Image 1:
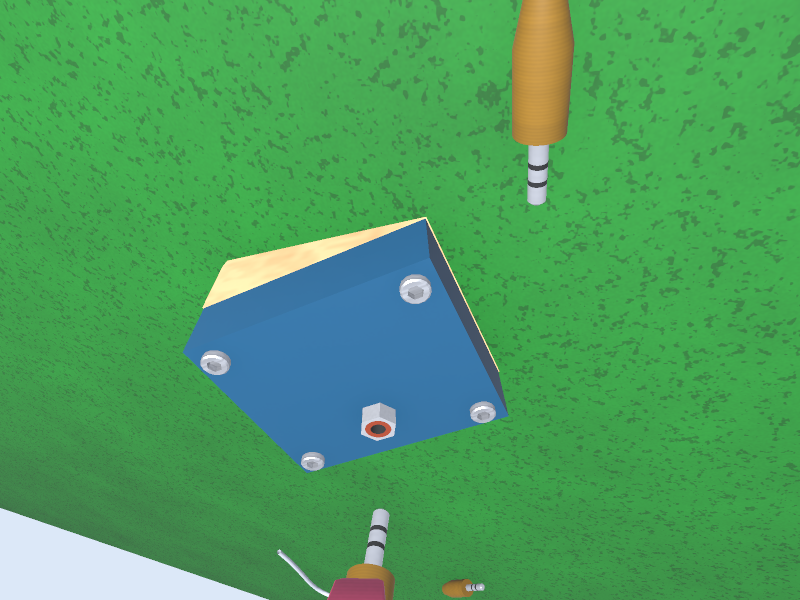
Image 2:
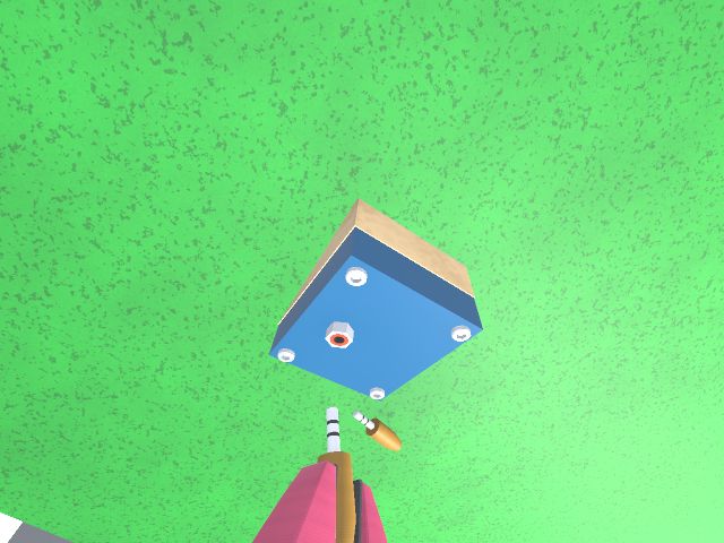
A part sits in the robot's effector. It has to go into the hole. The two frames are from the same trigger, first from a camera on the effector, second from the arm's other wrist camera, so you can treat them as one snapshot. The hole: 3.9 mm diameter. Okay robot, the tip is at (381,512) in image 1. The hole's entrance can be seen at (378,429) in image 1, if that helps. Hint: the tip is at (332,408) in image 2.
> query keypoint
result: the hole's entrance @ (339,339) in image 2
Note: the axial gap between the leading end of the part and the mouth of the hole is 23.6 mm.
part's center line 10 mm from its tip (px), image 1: (374,557)
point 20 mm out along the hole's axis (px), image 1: (376,503)
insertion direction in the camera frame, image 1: [-0.01, -0.62, 0.79]
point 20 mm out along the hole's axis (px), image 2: (331,391)
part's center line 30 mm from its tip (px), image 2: (337,530)
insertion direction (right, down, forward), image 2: [0.06, -0.64, 0.77]
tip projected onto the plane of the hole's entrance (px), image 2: (340,345)
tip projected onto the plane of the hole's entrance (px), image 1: (383,421)

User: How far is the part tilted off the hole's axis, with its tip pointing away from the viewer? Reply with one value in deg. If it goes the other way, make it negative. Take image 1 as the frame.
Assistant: 7

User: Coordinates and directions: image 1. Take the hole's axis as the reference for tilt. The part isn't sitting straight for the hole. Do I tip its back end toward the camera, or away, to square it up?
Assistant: Away

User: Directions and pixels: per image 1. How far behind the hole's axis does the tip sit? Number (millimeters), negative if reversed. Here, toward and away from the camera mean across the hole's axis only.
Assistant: -3

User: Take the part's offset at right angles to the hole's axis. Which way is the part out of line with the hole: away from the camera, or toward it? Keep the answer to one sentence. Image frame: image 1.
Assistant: It is out of line toward the camera.

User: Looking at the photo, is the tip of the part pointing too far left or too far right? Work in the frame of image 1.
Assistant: It's pointing too far right.

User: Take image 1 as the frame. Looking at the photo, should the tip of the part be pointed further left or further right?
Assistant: It should be pointed further left.

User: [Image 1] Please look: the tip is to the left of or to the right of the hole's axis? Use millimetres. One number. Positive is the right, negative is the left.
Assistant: 1
